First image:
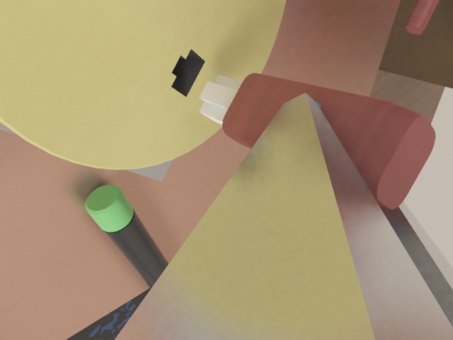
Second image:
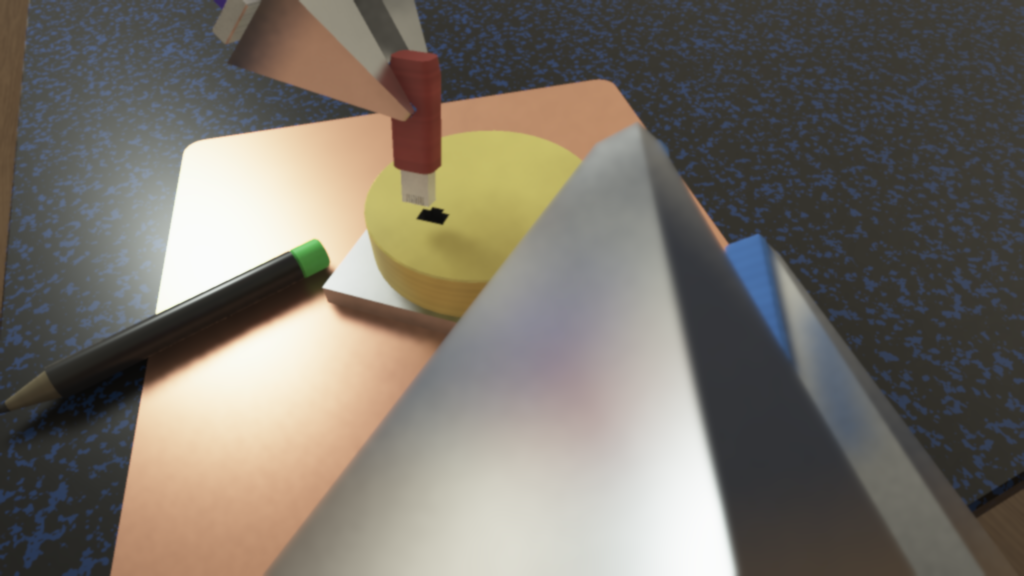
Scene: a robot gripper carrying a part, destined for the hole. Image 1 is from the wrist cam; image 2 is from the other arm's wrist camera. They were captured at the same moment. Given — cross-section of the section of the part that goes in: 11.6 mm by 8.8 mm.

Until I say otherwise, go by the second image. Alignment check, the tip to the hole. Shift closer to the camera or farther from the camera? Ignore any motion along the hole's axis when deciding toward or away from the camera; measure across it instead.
Farther

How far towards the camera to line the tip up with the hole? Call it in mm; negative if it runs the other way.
-2.0

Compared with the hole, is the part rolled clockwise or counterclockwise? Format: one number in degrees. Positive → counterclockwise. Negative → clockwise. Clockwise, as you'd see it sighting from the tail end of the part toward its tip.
0

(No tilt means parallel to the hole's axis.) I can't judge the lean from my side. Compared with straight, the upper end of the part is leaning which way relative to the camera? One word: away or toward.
away

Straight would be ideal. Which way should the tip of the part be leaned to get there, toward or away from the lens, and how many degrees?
Away from the lens, 12°

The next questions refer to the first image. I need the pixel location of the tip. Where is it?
[216, 98]

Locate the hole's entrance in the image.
[188, 73]

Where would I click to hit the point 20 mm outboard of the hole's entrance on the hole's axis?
[238, 93]

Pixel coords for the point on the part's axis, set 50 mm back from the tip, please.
[372, 152]

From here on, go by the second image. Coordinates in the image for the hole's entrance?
[432, 216]

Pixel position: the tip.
[419, 201]

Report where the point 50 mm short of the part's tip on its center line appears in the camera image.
[414, 74]

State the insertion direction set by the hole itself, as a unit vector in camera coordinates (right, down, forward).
[0.03, 0.69, 0.73]

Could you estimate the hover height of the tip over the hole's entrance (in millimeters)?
10.6 mm

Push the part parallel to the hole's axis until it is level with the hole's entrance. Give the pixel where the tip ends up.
[422, 221]

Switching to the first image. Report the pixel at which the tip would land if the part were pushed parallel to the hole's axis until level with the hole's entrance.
[192, 88]

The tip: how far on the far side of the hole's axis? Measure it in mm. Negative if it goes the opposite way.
3.4

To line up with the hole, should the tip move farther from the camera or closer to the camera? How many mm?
Closer, 3.4 mm
